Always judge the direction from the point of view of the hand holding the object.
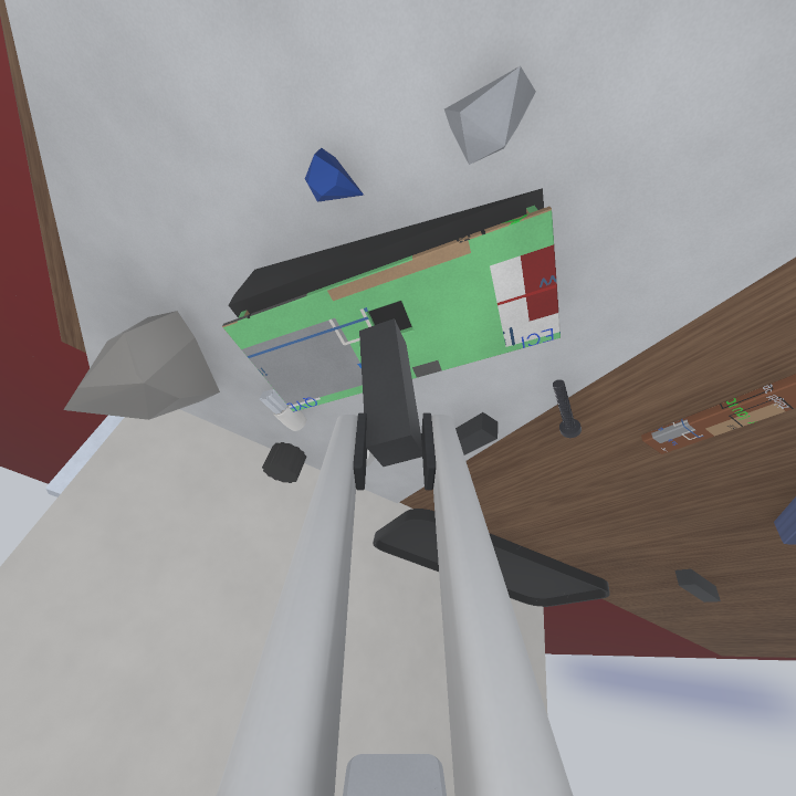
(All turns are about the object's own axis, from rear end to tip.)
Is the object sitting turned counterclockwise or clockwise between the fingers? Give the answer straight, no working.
Counterclockwise
